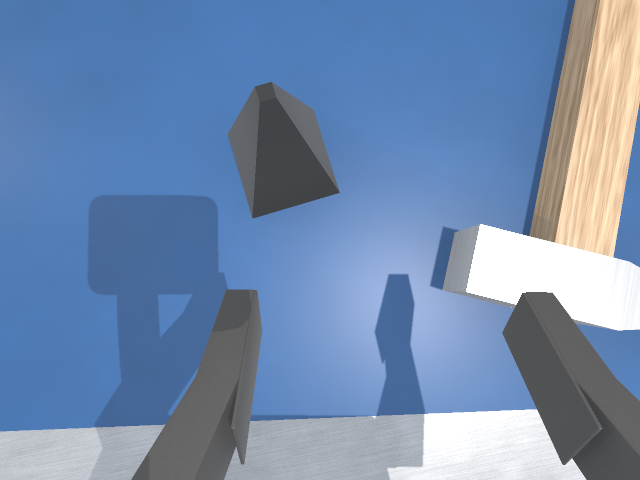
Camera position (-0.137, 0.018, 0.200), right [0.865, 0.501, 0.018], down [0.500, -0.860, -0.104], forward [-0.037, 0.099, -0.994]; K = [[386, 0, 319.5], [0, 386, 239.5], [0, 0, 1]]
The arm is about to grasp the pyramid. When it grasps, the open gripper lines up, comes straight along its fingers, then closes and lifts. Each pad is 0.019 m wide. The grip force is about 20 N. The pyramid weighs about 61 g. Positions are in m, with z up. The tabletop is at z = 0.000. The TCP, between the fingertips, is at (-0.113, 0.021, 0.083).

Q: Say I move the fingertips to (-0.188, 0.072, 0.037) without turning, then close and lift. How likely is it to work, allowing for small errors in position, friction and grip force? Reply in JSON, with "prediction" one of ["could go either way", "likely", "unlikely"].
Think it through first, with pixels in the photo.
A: Open fingertips: (187, 114) and (360, 117)
Their height above the table: 0.037 m
Way in: clear.
The fingers overlap it by 0.033 m from their tips.
Width at the pads: 0.033 m
Once gripped, the pads press on it about 20° from head-on.
Weight: about 61 g
Center of mass: (280, 149)
The pads can hold that.
Answer: {"prediction": "likely"}

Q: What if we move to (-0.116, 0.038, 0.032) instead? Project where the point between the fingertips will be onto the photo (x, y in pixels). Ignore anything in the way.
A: (378, 265)

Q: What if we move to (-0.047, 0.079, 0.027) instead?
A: (553, 263)

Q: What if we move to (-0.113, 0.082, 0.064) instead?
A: (458, 159)

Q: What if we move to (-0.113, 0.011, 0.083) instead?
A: (371, 339)

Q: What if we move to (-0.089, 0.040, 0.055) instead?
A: (454, 295)

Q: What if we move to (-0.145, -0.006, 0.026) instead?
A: (270, 318)

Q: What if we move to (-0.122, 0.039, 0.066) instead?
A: (379, 250)
